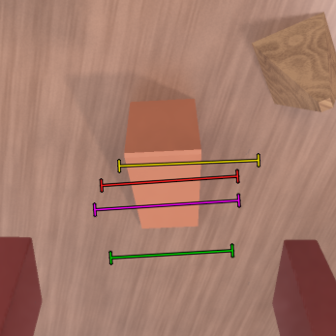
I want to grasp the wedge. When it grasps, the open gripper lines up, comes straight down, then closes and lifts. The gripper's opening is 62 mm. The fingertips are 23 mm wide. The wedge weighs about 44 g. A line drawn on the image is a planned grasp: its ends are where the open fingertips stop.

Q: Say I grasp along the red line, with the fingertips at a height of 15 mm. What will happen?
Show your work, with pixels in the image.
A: Open fingertips: [101, 185] and [237, 176]
Way in: clear.
The fingers overlap it by 17 mm from their tips.
Width at the pads: 28 mm
Once gripped, the pads press on it head-on.
Weight: about 44 g
Center of mass: [165, 165], 8 mm horizontally from the middle of where it's gripped
The pads can hold that.
Answer: It's held firmly, and lifts cleanly.
